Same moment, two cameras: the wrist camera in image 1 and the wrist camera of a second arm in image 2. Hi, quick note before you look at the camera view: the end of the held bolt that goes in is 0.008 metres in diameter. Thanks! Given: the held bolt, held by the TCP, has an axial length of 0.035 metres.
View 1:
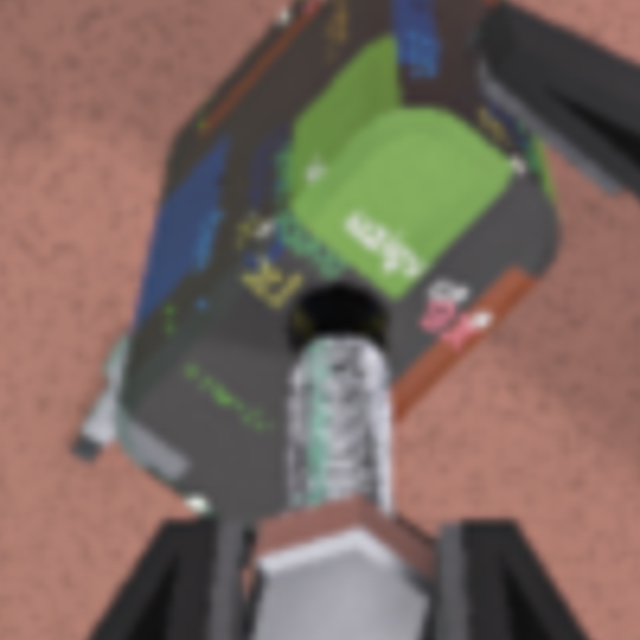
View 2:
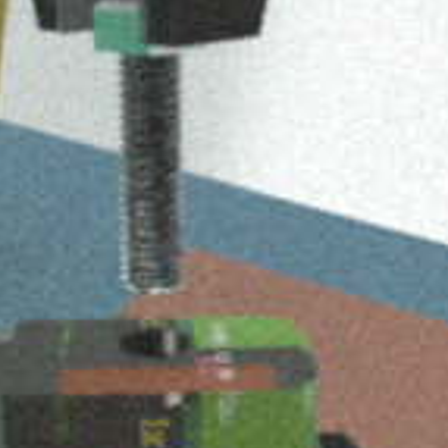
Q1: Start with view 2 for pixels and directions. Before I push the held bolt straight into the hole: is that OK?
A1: Yes. It's lined up and straight, so guide it straight in.
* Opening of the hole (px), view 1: (338, 329)
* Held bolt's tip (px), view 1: (340, 376)
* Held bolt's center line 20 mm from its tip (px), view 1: (339, 506)
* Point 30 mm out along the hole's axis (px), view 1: (337, 517)
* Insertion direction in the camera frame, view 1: [-0.02, -0.42, 0.91]
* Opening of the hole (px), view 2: (154, 343)
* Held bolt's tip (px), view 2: (153, 284)
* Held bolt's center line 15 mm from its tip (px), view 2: (151, 168)
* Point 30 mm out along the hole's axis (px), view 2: (150, 113)
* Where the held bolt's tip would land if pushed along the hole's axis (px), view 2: (154, 343)
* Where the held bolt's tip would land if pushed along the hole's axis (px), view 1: (340, 330)
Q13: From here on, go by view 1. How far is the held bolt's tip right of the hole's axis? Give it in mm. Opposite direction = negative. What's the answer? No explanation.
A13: 0.1
